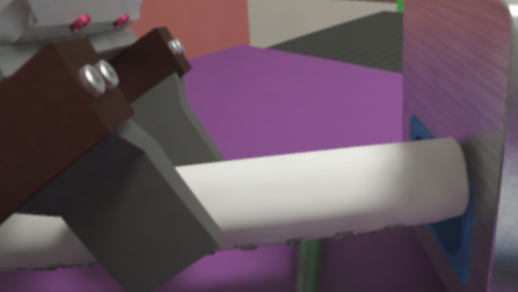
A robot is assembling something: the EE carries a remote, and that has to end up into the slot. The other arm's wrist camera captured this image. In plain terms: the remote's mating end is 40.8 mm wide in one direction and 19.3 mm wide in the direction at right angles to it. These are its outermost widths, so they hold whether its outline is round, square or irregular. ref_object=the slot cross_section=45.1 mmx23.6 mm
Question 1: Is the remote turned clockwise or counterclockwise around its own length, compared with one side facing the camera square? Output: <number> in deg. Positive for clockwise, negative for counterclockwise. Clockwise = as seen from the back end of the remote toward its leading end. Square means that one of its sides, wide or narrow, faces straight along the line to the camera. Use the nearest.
-6
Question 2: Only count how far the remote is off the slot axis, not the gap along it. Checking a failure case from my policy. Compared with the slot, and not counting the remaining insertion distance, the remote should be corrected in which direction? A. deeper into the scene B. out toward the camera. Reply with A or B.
A
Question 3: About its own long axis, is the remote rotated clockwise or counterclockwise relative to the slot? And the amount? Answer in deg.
counterclockwise, 36°
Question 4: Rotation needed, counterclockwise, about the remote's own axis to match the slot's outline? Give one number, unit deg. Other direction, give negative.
-36
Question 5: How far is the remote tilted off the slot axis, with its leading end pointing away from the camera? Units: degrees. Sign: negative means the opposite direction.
0
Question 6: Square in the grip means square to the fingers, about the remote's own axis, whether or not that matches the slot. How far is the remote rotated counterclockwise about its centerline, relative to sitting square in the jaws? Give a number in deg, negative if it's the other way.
26
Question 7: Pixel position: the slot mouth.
(433, 192)
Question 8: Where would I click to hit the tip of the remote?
(442, 183)
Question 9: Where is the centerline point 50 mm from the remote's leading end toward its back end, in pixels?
(254, 206)
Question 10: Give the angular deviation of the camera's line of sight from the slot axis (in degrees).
73°
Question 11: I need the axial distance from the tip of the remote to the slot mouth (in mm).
0.6 mm
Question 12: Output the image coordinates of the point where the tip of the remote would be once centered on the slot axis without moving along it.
(431, 192)
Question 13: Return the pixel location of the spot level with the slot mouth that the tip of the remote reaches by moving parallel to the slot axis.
(444, 183)
